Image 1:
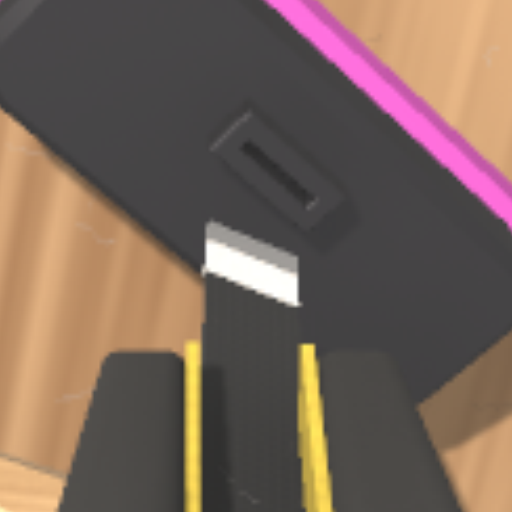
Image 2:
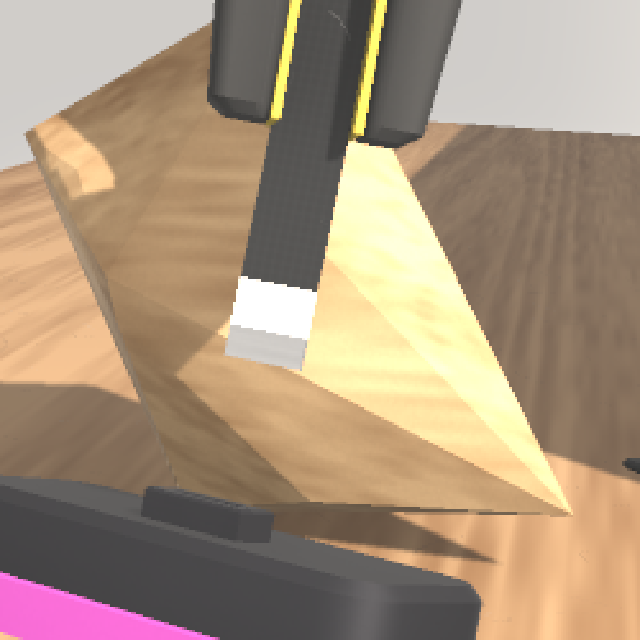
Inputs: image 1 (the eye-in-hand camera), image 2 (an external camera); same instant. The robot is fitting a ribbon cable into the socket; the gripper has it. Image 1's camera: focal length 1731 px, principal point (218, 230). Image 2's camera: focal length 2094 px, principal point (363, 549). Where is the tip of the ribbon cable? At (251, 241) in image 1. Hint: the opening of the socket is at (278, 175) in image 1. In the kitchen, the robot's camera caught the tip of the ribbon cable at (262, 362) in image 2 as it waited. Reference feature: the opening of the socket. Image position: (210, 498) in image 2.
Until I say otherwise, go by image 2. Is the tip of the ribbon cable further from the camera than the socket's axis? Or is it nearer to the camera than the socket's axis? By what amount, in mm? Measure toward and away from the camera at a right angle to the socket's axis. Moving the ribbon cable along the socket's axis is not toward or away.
Nearer, 0.9 mm

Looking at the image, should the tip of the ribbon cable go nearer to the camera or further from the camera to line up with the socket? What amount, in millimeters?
Further, 0.9 mm

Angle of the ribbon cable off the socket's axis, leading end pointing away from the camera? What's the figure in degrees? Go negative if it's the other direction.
-1

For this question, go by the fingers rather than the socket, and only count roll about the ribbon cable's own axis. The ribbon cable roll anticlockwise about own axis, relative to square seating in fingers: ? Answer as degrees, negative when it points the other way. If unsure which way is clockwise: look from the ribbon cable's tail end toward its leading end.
-24

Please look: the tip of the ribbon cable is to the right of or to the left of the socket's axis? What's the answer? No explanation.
Right

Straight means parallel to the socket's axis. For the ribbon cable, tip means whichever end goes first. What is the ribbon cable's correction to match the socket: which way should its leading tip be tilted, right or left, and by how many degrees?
Right, 2 degrees

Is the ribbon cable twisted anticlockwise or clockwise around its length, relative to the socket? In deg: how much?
Anticlockwise, 19°
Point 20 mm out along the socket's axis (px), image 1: (286, 259)
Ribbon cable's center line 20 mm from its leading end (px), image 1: (251, 345)
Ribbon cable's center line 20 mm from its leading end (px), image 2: (294, 205)
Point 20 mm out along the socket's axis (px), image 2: (236, 343)
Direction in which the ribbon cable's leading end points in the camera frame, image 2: [-0.20, 0.98, 0.08]
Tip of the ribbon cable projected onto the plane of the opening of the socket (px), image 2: (238, 504)
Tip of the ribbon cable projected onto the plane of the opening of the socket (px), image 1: (247, 166)
